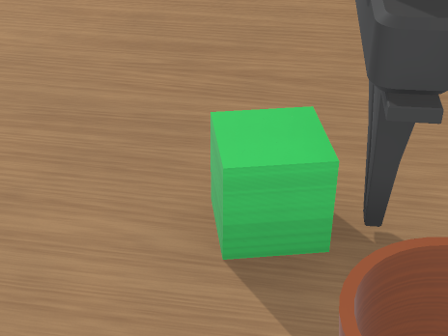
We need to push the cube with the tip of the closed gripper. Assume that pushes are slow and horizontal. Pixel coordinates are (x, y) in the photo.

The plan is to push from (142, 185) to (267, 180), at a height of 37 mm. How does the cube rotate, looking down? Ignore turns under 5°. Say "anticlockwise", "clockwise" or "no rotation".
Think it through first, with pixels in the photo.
In the photo, it goes mostly right.
The center of mass is at (269, 181). Projected to the push's height, it's at (270, 158).
The push's line passes below the center of mass.
Pushing right, below the center of mass, turns it counterclockwise.
Answer: anticlockwise
